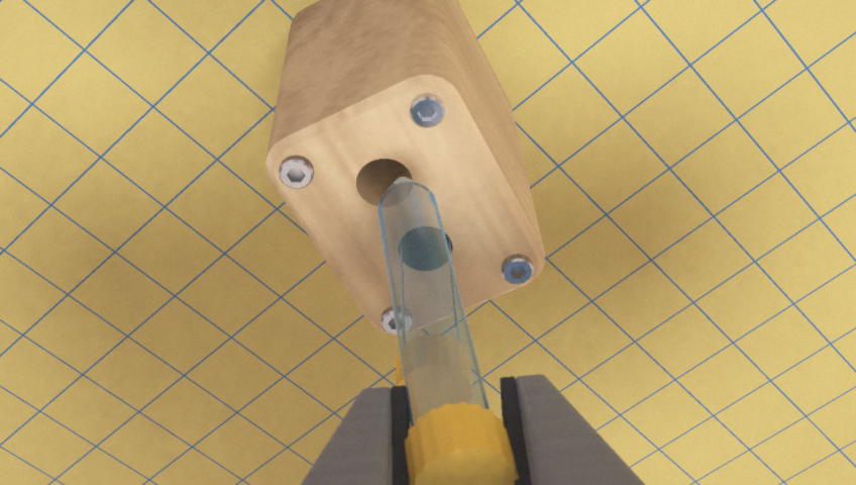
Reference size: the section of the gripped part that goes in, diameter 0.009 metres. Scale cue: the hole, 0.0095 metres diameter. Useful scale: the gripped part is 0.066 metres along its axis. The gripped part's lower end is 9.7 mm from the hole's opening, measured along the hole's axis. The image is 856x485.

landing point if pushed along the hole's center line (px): x=401, y=152
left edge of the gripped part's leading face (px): x=395, y=183
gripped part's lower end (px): x=402, y=182
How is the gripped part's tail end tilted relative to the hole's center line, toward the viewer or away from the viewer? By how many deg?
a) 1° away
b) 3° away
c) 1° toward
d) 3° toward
d
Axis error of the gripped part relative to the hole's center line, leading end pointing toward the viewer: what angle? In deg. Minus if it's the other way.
-3
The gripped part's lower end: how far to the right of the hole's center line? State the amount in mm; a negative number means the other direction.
2.9
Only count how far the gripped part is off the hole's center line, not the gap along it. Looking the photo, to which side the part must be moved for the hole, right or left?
Left
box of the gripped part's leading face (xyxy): [395, 176, 409, 189]
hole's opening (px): x=384, y=183
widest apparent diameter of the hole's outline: 57 px
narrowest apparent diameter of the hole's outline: 48 px
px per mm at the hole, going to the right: 6.0
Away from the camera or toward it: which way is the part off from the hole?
toward
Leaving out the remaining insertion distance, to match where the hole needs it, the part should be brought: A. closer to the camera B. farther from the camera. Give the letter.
B
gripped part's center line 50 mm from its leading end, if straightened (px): x=409, y=403
